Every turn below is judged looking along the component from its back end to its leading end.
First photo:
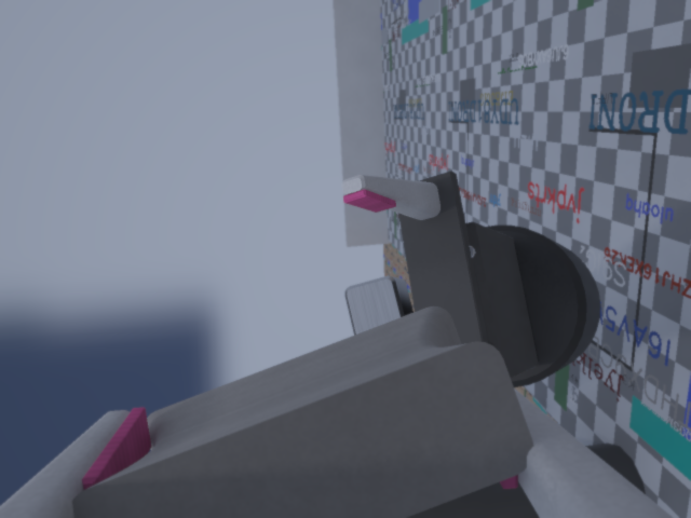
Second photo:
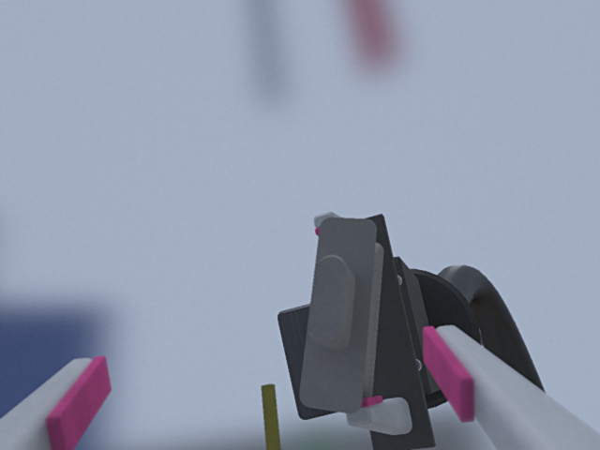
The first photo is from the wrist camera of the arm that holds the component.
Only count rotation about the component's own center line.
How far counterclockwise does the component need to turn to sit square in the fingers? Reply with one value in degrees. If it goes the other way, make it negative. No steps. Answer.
-16
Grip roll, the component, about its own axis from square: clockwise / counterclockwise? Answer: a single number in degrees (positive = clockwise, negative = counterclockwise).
-16
